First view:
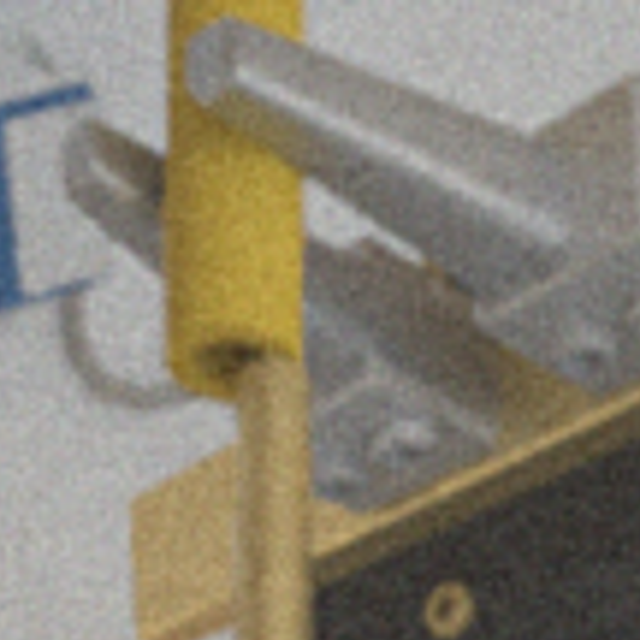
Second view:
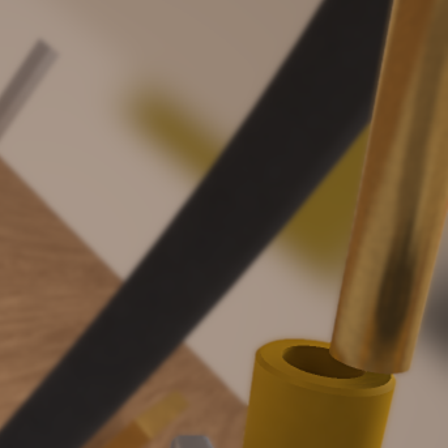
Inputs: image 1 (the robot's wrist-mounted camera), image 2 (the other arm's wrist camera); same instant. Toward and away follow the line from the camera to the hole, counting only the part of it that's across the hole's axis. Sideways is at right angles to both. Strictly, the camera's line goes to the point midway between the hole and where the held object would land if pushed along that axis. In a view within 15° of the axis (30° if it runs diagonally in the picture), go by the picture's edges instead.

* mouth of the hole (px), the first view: (232, 367)
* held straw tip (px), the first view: (274, 381)
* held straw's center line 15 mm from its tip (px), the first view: (272, 572)
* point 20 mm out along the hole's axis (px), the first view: (230, 622)
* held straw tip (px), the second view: (368, 357)
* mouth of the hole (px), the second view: (322, 360)
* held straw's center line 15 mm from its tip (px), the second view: (408, 167)
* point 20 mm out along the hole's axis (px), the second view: (367, 112)
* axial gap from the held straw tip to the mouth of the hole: 1.2 mm
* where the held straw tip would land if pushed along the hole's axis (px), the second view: (365, 371)
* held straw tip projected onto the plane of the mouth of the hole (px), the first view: (274, 366)
